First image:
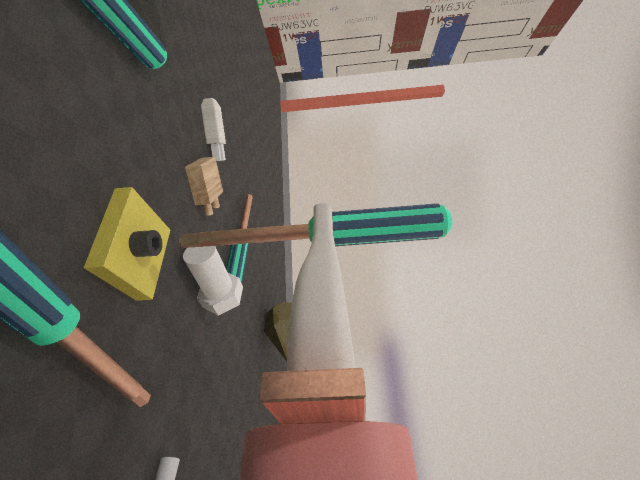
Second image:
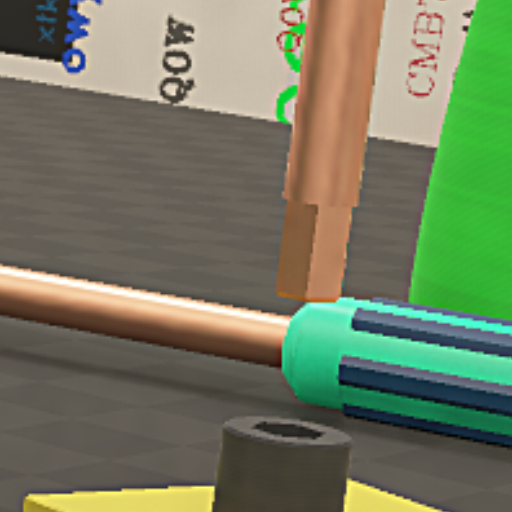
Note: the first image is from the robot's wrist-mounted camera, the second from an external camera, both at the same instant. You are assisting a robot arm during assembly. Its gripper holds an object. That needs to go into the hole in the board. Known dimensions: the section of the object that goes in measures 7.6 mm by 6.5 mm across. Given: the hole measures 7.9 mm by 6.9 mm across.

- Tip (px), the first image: [182, 241]
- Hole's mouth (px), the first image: [155, 242]
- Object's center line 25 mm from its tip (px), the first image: [229, 237]
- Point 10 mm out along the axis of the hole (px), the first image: [174, 241]
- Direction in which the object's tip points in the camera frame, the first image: [-0.99, 0.07, 0.07]
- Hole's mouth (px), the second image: [288, 430]
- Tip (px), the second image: [307, 297]
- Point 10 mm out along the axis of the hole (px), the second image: [301, 336]
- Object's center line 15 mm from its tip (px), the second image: [326, 152]
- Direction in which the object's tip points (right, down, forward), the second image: [-0.09, 0.97, 0.21]
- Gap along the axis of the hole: 14 mm
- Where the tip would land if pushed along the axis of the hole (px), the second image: [288, 430]
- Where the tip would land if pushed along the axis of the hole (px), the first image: [155, 242]
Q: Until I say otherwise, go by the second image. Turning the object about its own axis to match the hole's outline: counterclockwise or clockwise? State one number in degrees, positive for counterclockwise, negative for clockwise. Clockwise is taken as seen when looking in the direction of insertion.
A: -14.5
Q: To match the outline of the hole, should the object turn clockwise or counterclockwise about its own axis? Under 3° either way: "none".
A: Clockwise
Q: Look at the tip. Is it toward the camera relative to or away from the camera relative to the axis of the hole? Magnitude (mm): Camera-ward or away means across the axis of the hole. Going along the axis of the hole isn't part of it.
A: 0 mm
